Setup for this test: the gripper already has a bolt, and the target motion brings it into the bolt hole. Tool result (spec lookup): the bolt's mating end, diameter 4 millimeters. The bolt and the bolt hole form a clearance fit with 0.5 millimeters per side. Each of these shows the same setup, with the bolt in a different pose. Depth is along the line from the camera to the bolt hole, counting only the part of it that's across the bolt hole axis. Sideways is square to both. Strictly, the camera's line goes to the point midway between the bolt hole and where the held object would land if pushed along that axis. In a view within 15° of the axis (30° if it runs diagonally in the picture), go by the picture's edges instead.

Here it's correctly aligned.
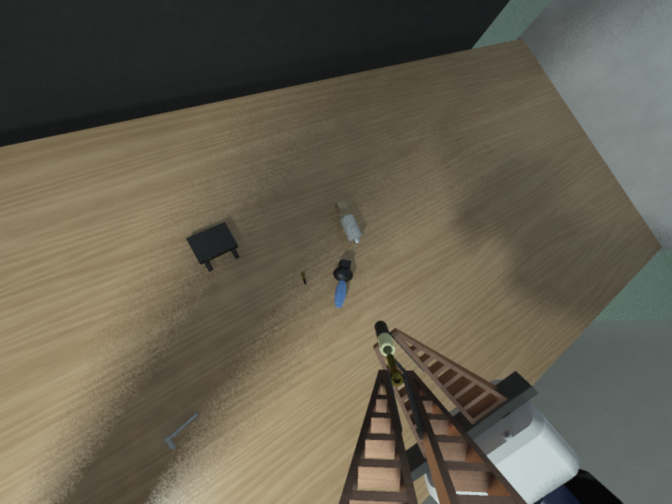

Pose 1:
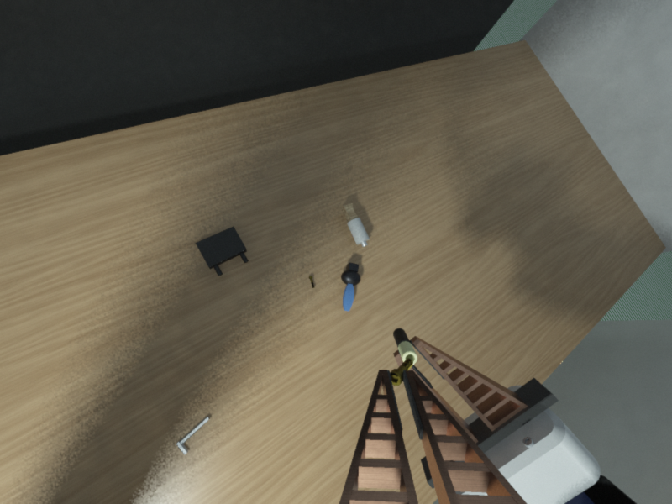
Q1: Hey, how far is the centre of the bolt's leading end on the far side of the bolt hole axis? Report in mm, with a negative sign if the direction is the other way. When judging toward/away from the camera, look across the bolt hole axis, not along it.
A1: -5.3
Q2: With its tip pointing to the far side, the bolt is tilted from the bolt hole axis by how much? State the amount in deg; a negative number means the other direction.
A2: 18
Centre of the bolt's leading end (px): (409,362)
